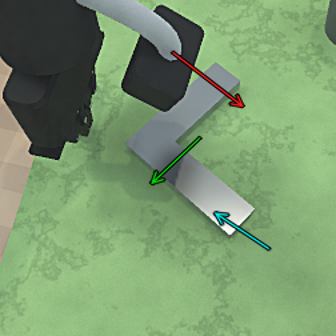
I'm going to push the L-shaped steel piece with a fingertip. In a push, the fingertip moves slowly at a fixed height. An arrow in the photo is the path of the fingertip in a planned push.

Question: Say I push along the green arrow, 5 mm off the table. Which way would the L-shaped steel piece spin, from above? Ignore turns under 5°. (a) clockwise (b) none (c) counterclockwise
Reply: b
